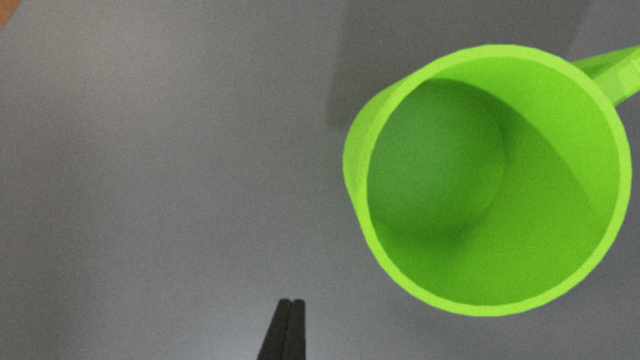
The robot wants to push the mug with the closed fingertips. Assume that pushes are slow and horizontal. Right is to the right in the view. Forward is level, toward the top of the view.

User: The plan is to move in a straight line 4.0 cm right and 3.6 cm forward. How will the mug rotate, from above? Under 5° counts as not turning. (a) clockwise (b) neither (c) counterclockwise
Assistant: b
